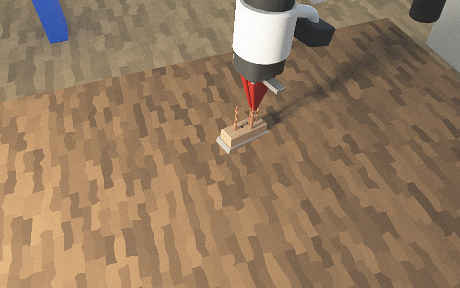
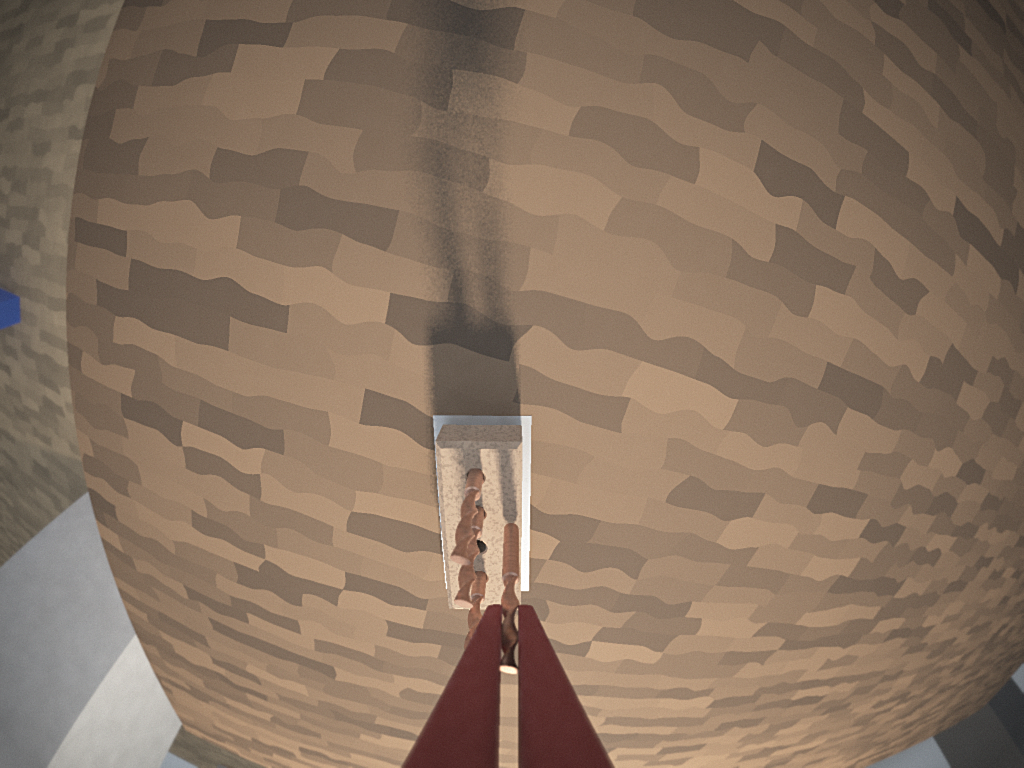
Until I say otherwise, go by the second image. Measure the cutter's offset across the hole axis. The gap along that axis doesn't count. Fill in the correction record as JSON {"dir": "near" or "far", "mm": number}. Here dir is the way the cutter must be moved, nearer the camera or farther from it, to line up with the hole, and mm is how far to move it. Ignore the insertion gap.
{"dir": "far", "mm": 8.5}

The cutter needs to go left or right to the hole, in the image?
Left

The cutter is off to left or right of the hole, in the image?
Right
